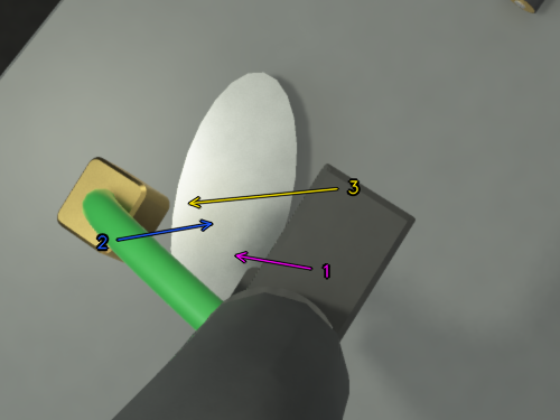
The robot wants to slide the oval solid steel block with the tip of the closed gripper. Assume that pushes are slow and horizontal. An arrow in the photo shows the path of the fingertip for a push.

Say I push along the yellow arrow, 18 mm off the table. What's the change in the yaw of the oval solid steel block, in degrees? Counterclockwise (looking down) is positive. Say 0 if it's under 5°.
0

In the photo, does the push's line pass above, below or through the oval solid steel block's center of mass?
Through it

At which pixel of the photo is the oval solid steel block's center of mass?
[234, 197]

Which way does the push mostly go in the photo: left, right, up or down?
left

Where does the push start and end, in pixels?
From [337, 188] to [190, 203]
